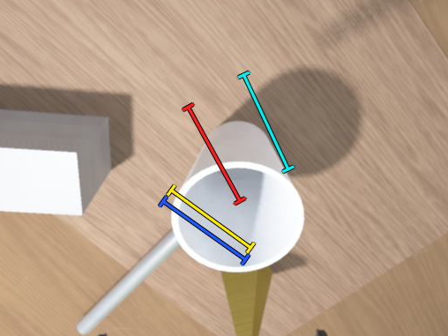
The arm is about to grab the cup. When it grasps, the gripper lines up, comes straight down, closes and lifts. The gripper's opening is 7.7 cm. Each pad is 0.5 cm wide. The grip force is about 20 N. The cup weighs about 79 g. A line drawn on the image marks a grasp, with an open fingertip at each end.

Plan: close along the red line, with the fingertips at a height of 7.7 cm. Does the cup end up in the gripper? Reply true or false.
true
